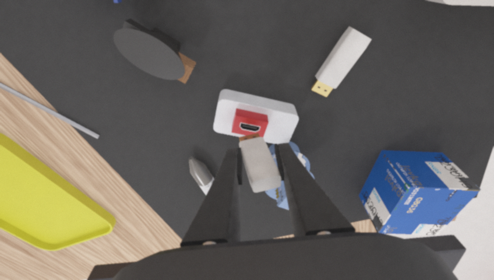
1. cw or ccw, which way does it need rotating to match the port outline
cw
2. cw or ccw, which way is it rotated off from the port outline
ccw
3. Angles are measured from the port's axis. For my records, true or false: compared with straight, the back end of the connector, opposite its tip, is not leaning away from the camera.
True
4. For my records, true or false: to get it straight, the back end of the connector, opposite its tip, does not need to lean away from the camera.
False
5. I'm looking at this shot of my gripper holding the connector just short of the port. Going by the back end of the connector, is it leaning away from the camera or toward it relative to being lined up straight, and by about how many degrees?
Toward the camera, 2°
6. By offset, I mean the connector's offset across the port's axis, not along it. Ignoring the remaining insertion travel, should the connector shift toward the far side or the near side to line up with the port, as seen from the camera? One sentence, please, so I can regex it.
It should shift toward the near side.
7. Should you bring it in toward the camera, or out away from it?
In toward the camera
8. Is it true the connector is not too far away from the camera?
No
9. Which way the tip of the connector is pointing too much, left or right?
It points too much to the left.
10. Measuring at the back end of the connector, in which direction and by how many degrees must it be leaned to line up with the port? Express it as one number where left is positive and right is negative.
+11°
